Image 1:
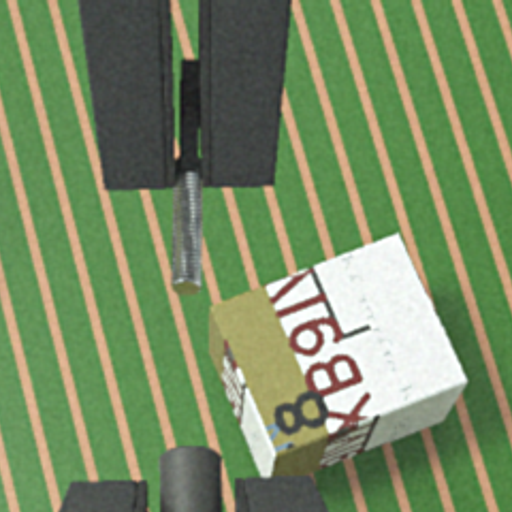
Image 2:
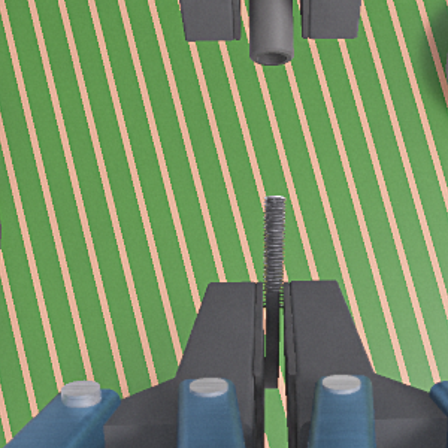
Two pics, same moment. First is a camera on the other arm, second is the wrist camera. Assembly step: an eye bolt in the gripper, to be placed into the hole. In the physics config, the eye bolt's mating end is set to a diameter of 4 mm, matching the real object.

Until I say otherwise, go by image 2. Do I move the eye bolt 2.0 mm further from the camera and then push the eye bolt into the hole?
Not yet. That move goes the wrong way. Tilt the eye bolt's rear end 2.3° to the right and 2.8° nearer to the camera, pivoting on its tip. Shift the eye bolt 2.0 mm nearer to the camera. Then slide it straight in.
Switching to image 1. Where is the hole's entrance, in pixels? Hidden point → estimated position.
(190, 455)
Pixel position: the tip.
(186, 288)
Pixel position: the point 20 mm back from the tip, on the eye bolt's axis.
(188, 155)
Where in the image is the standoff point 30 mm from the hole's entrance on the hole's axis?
(184, 234)
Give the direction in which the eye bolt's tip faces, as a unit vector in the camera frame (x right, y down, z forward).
[-0.02, 0.95, -0.31]
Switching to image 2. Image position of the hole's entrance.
(271, 58)
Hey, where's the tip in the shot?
(275, 197)
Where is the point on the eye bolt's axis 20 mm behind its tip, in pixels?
(272, 313)
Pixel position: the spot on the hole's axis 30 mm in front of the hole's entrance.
(275, 233)
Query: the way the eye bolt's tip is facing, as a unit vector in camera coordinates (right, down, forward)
[0.02, -1.00, -0.02]
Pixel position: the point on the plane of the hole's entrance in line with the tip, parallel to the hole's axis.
(271, 62)
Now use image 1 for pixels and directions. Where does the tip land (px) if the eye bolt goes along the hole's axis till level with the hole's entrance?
(190, 461)
